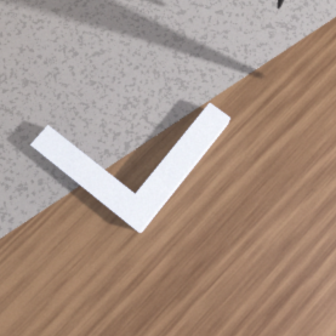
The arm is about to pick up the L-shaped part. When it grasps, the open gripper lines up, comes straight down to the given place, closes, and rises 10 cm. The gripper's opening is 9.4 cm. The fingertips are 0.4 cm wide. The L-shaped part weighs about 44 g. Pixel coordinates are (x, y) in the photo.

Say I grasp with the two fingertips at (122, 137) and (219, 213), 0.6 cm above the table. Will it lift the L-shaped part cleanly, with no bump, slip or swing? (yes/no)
yes
